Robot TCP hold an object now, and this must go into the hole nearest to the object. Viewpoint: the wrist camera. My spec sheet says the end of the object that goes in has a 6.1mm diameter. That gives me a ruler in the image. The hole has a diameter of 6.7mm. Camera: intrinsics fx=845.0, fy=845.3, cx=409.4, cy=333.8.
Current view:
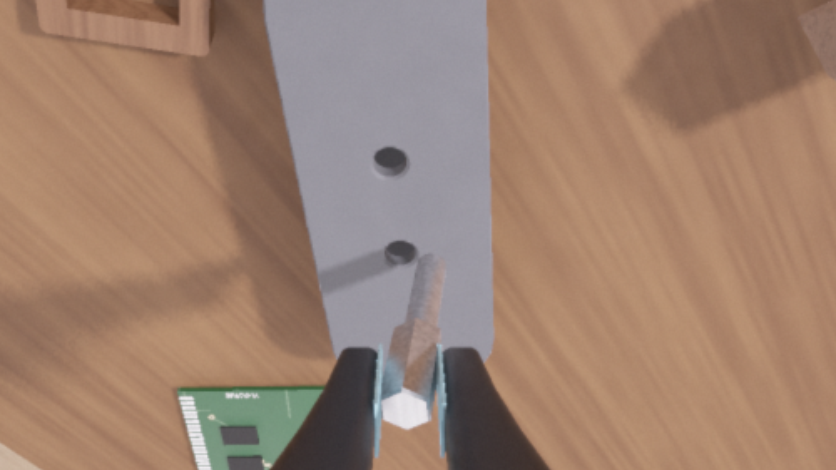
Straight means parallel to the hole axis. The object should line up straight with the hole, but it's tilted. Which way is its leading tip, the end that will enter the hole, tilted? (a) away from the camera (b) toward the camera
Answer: a
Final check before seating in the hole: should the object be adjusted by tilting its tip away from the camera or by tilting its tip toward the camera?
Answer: It should be adjusted by tilting its tip 4° toward the camera.
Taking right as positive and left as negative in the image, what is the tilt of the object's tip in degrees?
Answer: 9°
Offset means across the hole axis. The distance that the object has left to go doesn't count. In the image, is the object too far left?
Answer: No
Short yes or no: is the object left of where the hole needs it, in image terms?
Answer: No
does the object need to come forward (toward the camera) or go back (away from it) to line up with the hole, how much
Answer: back, 4 mm
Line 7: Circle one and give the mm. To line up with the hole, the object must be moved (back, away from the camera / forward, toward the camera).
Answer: Back, away from the camera, 4 mm
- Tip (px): (431, 266)
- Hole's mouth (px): (400, 254)
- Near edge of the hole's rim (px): (399, 242)
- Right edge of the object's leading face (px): (446, 266)
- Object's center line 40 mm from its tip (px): (405, 405)
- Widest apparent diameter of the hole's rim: 31 px
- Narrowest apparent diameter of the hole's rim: 24 px
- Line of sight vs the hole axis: 38 degrees
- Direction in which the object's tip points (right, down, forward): [0.13, -0.64, 0.76]
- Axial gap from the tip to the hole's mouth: 9 mm
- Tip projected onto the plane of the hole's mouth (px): (430, 238)
